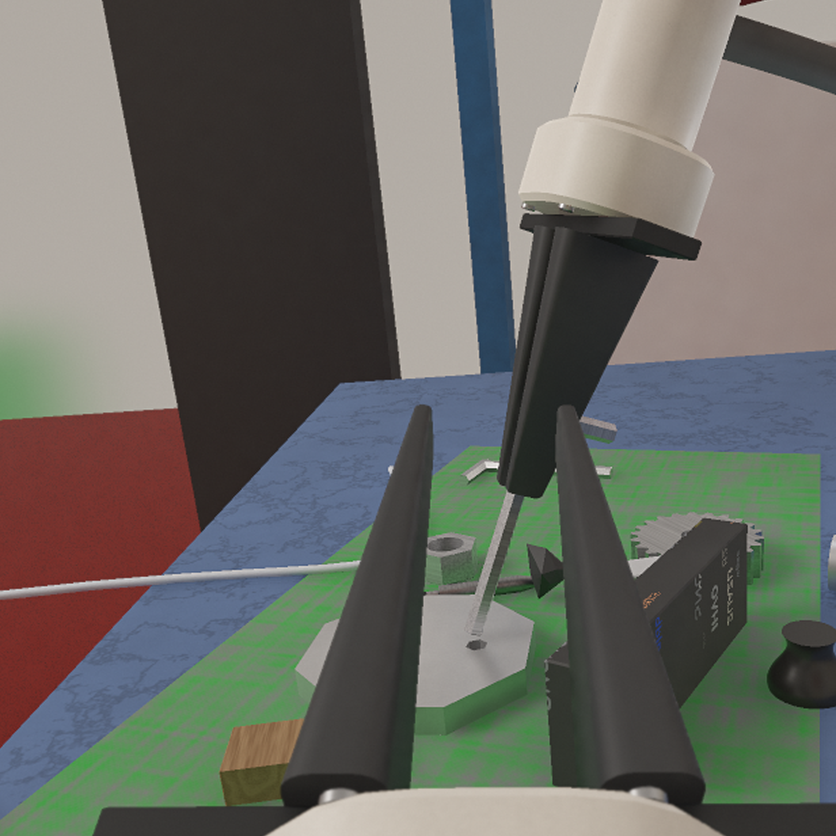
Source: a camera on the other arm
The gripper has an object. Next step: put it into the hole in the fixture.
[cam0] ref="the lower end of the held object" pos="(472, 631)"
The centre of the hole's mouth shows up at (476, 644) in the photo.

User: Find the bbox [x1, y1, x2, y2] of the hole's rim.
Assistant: [466, 639, 487, 650]
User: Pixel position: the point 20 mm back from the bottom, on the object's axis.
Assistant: (488, 581)
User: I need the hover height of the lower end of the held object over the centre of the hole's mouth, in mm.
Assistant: 3.2
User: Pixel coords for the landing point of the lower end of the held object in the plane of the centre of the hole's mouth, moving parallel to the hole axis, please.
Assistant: (473, 639)
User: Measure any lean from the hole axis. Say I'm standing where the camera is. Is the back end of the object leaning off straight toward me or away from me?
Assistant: Away
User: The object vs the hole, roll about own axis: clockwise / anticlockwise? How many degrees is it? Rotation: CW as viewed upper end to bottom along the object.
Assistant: Hard to tell from this view: somewhere between 13° clockwise and 18° anticlockwise. I'd look again from closer, or from another side.
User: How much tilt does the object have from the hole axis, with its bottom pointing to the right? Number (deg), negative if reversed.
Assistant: -21
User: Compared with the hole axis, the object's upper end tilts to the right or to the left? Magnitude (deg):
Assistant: 21° right
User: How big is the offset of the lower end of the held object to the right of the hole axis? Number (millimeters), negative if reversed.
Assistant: -0.9
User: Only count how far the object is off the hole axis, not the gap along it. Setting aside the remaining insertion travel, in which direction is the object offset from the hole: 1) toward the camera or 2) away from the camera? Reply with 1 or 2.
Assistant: 2
